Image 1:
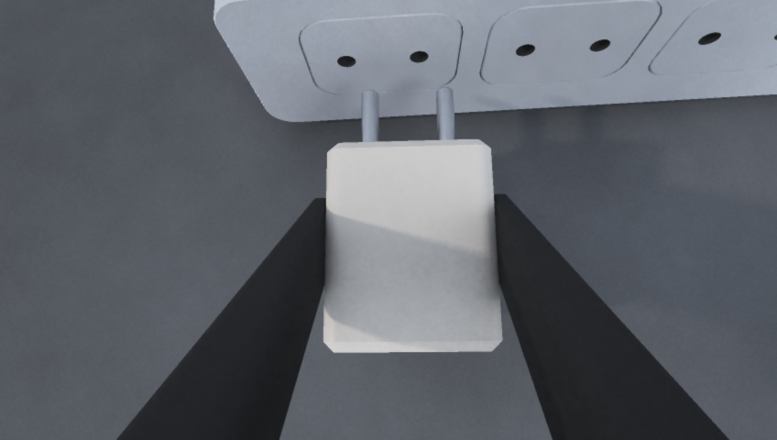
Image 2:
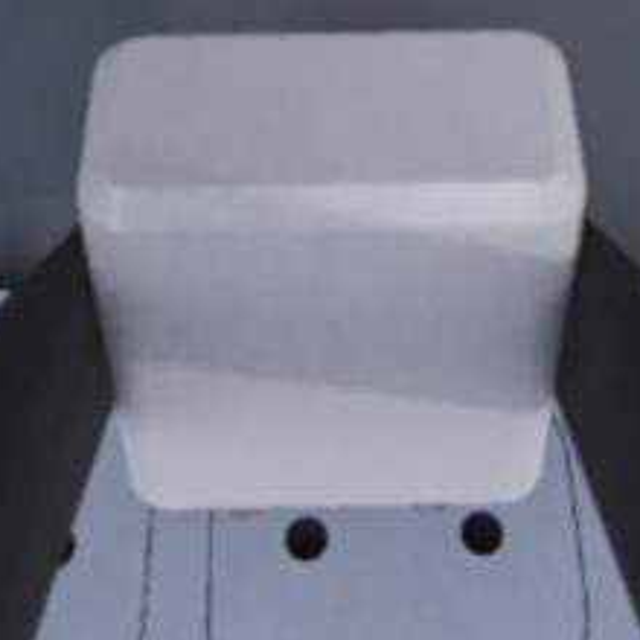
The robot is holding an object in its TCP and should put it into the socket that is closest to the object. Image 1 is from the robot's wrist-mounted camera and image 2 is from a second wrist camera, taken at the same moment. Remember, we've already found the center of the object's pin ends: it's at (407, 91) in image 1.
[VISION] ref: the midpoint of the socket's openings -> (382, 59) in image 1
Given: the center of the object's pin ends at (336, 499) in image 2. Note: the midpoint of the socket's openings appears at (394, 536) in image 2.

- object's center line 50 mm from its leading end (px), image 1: (411, 289)
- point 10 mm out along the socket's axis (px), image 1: (384, 93)
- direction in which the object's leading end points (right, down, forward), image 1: [-0.01, -0.98, 0.22]
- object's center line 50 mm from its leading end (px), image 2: (332, 211)
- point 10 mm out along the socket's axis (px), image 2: (393, 497)
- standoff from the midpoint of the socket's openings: 10 mm
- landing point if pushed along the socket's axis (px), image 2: (339, 537)
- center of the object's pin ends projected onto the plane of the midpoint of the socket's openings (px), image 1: (405, 58)
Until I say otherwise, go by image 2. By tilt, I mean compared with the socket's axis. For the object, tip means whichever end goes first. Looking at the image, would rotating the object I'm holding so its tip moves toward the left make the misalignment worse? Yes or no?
Yes
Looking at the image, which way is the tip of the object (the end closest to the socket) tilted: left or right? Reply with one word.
left
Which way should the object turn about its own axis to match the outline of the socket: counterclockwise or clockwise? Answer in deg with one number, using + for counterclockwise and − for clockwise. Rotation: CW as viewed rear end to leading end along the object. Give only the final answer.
0
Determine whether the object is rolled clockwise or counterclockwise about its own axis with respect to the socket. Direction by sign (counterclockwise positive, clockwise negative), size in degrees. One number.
0
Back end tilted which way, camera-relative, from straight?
Away from the camera.
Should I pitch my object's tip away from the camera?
Yes.
